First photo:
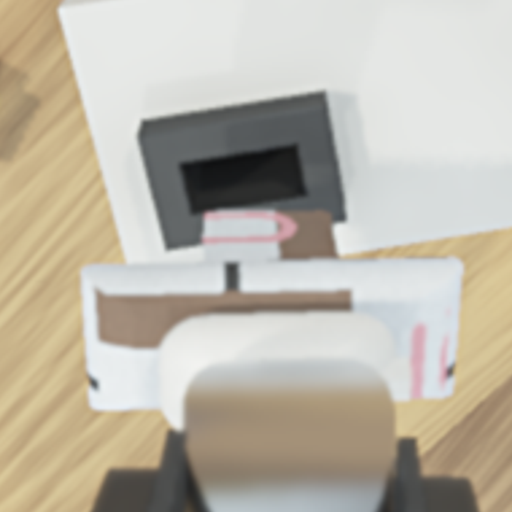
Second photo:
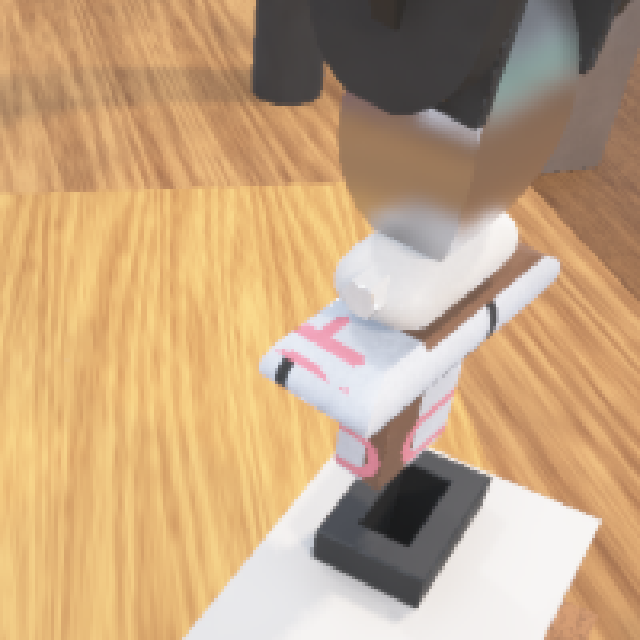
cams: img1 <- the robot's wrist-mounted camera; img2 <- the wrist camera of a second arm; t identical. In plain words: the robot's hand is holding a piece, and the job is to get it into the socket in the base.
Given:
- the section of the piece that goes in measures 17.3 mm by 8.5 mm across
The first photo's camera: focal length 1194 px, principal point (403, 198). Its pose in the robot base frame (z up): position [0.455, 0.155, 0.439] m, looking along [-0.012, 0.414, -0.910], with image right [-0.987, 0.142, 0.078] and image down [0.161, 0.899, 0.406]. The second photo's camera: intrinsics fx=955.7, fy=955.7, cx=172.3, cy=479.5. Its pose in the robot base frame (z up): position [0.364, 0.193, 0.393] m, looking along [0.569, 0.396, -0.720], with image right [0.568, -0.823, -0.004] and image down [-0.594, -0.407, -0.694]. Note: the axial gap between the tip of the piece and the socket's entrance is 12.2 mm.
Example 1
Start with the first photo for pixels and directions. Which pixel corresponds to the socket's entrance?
(244, 181)
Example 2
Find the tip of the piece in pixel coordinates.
(267, 236)
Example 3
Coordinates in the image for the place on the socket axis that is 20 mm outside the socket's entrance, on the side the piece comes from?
(237, 239)
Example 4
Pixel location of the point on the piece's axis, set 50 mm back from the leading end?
(284, 440)
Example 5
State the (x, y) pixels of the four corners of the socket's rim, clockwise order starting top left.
(179, 163), (297, 144), (307, 197), (192, 216)
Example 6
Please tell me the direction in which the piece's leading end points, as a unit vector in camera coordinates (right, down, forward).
[-0.14, -0.39, 0.91]
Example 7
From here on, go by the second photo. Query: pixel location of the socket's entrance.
(406, 501)
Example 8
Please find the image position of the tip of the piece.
(388, 451)
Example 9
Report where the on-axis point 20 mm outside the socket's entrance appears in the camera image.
(428, 413)
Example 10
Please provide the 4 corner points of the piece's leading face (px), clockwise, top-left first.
(338, 466), (399, 414), (437, 438), (377, 491)
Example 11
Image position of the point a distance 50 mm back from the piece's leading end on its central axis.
(444, 170)
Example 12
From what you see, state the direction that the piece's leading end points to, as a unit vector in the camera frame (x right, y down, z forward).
[0.04, 0.65, 0.76]
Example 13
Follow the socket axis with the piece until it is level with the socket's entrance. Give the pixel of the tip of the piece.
(377, 503)
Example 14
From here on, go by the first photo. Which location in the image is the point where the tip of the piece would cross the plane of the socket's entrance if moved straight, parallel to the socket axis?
(269, 201)
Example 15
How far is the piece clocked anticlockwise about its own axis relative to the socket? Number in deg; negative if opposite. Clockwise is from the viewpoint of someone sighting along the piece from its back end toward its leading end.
-10.9
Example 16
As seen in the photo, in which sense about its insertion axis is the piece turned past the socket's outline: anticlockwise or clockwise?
clockwise
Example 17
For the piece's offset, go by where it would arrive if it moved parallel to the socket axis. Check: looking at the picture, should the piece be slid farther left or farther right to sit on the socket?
Farther left
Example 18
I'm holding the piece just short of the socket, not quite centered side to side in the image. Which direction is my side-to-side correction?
Leftward.
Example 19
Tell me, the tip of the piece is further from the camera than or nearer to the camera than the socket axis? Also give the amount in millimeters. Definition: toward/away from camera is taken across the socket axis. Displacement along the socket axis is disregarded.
Further, 2.9 mm
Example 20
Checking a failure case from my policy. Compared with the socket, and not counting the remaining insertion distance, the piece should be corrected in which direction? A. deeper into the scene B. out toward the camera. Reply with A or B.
B
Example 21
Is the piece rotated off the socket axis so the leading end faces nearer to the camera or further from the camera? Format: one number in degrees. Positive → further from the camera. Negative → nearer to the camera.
1.2
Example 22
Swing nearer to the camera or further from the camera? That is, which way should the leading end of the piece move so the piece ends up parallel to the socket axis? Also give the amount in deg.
Nearer, 1.2 deg
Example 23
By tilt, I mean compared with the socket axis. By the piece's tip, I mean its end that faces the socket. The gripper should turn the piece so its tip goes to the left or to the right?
So the tip goes to the right.
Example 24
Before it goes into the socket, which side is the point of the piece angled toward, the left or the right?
It's angled toward the left.
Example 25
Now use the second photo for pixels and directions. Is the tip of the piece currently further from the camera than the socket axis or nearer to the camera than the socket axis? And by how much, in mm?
Nearer, 1.9 mm
